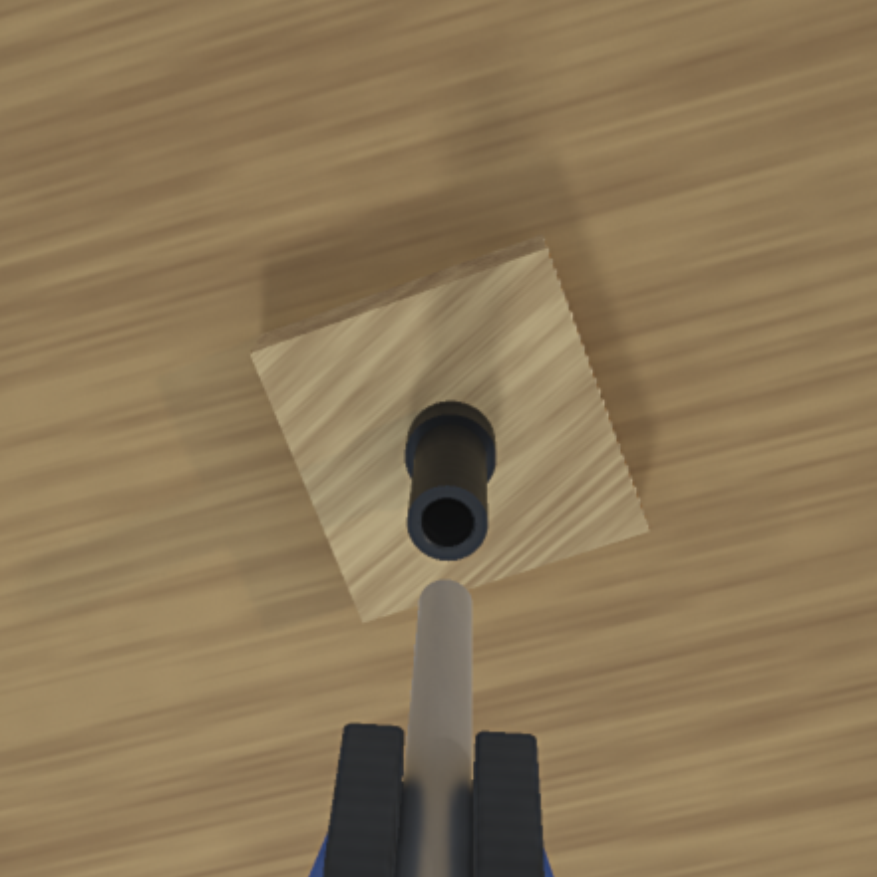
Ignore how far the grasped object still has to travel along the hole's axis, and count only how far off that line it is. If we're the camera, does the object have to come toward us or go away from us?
away from us
